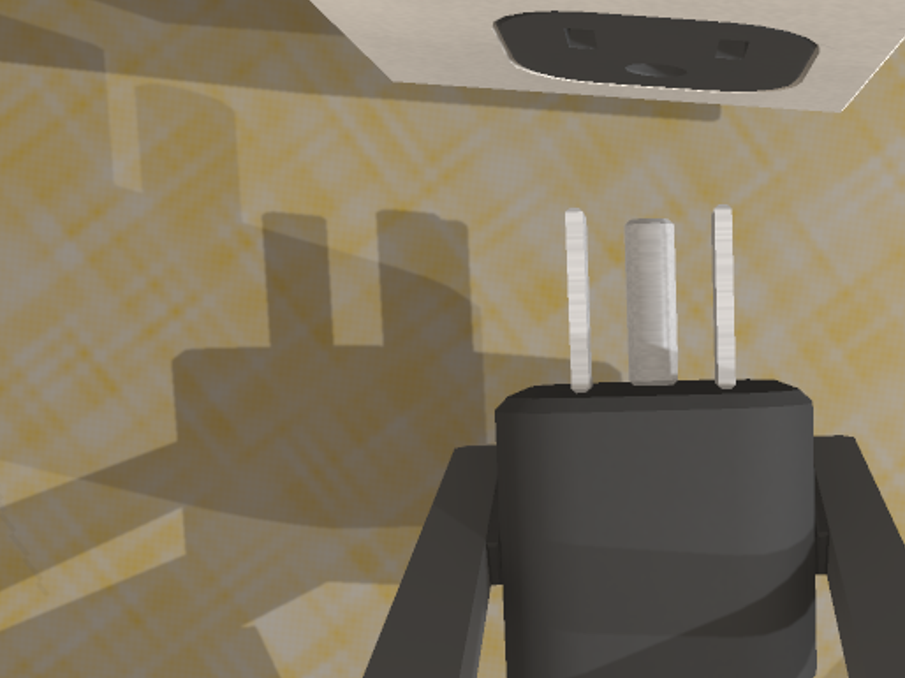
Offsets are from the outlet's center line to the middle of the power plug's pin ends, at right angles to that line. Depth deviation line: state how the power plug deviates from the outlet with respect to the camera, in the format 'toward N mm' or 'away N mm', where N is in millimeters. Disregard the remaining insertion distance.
away 2.8 mm
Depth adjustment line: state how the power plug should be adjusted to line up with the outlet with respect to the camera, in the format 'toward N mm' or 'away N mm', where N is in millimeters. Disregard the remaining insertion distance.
toward 2.8 mm
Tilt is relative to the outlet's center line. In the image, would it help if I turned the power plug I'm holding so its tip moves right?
Yes
